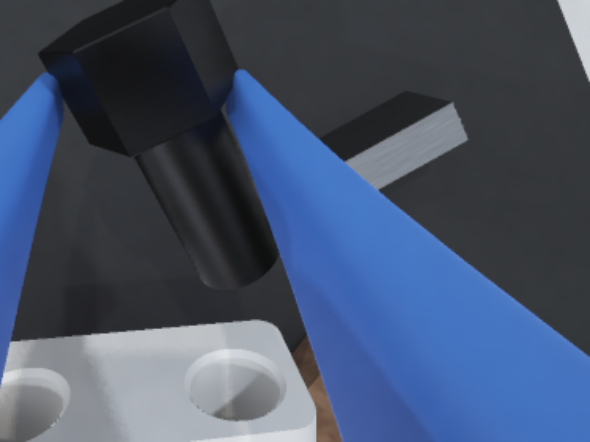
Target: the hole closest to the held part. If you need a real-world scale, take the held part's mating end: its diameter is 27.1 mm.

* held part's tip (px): (238, 255)
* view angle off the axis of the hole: 52.1 degrees
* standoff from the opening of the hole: 43.0 mm
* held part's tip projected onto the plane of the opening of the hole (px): (239, 381)
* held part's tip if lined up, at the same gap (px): (233, 255)

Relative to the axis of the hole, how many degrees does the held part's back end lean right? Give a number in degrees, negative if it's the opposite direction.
-21.1

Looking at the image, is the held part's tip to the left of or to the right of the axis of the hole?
right

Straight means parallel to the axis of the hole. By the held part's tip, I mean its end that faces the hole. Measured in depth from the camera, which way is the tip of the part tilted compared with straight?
Away from the camera

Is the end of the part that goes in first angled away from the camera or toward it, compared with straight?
away

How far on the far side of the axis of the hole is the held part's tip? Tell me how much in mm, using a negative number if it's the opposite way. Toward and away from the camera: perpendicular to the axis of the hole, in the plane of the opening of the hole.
0.2
